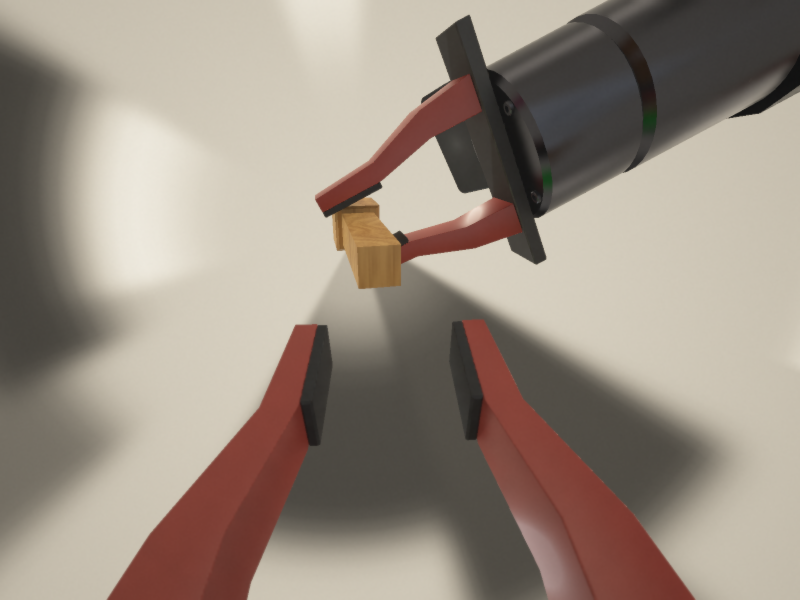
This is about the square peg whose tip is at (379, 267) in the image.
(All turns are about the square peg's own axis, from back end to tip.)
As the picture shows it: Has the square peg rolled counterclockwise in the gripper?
No
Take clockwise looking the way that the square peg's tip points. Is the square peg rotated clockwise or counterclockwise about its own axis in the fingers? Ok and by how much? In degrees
26° counterclockwise
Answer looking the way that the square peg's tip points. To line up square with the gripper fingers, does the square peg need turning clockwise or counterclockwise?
Clockwise
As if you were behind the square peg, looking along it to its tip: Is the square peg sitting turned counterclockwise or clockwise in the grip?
Counterclockwise
